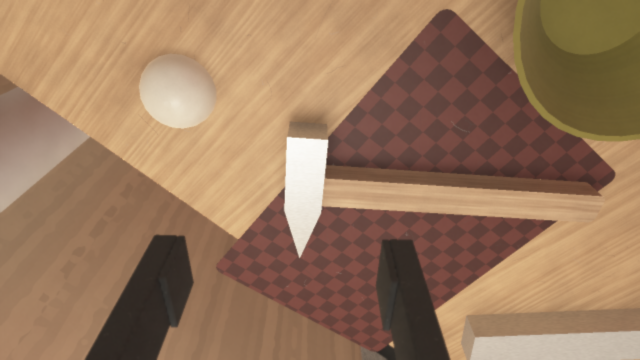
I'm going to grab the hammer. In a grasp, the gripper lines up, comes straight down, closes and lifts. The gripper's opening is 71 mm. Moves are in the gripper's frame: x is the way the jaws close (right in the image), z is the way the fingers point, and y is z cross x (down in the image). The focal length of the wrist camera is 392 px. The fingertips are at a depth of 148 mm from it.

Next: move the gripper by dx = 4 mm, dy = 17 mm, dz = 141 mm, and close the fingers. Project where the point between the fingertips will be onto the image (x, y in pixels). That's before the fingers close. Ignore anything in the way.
(305, 141)

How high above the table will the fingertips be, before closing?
14 mm

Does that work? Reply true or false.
true
